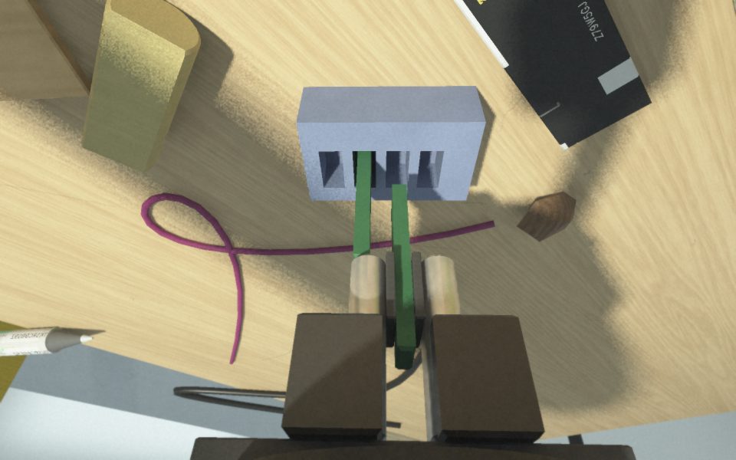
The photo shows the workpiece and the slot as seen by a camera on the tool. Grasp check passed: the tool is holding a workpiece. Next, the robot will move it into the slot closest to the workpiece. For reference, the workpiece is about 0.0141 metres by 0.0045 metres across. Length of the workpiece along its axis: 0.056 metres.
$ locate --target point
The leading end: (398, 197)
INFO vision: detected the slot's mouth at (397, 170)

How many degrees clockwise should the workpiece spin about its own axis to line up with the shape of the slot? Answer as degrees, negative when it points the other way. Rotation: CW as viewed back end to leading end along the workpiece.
0
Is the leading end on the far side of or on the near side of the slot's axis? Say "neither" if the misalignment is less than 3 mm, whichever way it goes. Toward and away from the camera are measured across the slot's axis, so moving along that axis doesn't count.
neither
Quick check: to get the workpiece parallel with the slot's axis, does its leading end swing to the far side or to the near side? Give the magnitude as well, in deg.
0°
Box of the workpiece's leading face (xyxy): [393, 184, 403, 209]
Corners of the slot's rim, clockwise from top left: (386, 151), (409, 151), (406, 187), (385, 187)
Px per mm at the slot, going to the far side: 2.1
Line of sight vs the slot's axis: 43°
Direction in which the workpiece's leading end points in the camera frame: [0.01, -0.78, 0.63]
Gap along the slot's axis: 13 mm
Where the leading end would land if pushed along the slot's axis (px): (397, 170)
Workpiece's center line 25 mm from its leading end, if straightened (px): (401, 259)
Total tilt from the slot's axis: 0°
